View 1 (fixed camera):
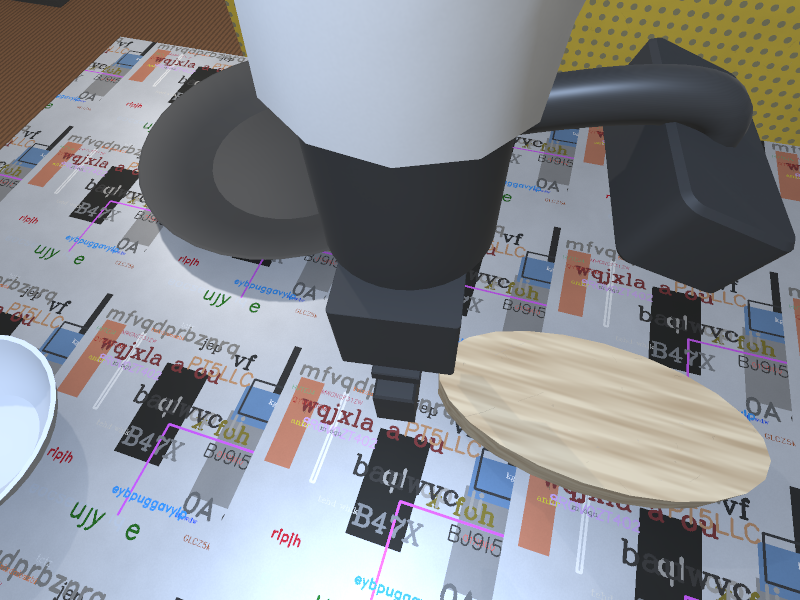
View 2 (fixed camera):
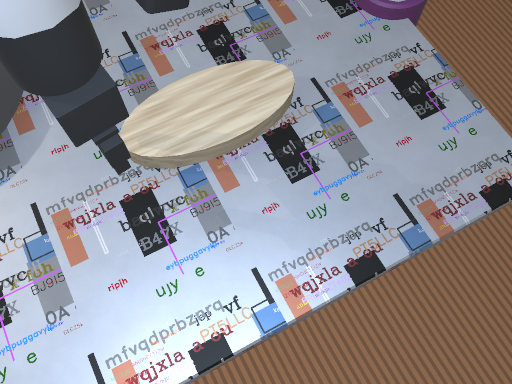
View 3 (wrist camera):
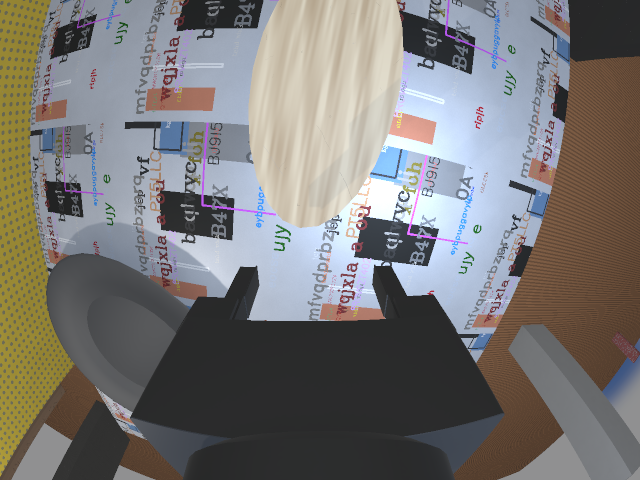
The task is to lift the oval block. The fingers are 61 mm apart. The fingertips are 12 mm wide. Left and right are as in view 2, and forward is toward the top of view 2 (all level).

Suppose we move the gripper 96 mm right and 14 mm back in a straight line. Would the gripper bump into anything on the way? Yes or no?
No
